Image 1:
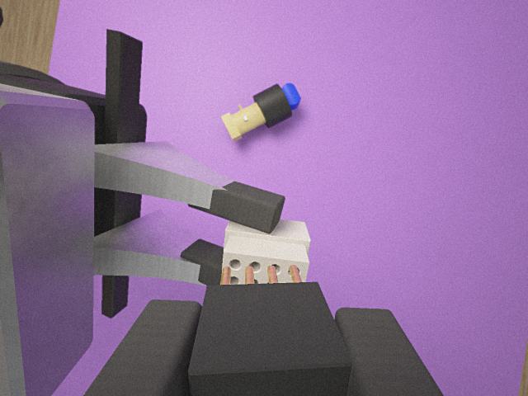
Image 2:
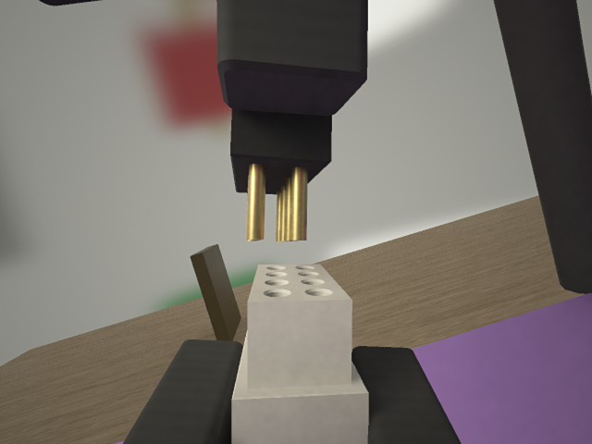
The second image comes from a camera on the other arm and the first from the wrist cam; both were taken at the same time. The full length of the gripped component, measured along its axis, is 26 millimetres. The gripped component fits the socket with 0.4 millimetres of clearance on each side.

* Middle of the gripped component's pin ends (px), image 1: (260, 278)
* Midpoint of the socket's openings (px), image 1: (263, 277)
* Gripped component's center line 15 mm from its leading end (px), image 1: (265, 332)
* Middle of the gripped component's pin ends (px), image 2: (270, 240)
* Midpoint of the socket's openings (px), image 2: (293, 277)
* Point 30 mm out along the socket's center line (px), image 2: (294, 73)
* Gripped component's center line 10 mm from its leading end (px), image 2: (272, 172)
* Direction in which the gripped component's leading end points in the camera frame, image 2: [-0.02, 1.00, -0.08]
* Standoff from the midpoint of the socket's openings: 5.7 mm
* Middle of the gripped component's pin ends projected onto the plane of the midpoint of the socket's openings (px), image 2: (270, 279)
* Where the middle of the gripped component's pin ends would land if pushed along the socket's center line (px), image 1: (261, 265)
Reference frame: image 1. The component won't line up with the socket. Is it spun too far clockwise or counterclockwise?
It's spun 6° too far counterclockwise.
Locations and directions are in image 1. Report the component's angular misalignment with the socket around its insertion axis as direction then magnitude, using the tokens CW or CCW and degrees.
CCW 6
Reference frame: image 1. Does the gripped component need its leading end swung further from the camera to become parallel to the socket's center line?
Yes
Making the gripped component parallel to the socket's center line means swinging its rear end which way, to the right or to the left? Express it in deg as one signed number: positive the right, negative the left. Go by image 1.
-6
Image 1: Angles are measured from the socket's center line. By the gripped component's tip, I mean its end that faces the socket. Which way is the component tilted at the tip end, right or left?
Left
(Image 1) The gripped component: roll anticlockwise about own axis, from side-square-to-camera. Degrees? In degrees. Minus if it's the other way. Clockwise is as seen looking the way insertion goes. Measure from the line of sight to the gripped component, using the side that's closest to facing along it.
-5
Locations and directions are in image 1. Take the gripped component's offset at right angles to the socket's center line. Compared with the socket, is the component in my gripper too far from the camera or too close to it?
It's too close to the camera.
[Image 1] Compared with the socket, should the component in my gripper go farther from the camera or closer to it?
It should go farther from the camera.
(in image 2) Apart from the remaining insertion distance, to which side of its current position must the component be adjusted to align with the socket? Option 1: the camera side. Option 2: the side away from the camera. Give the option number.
2
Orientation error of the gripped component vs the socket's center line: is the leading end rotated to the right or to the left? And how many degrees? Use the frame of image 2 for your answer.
1° left
